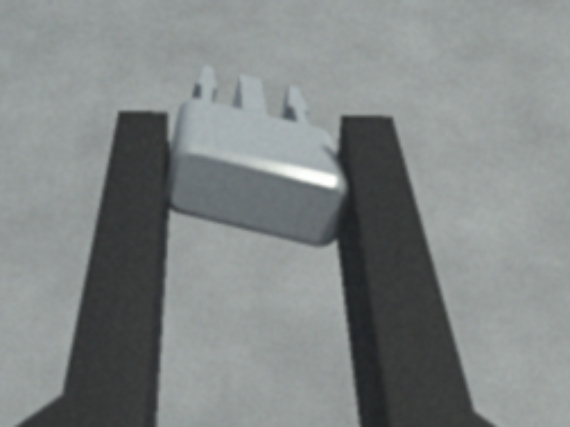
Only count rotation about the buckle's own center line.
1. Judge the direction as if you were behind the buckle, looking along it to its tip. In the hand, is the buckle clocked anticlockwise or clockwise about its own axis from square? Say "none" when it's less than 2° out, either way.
Clockwise
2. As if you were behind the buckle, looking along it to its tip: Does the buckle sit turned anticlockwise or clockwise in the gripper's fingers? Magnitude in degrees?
Clockwise, 13°
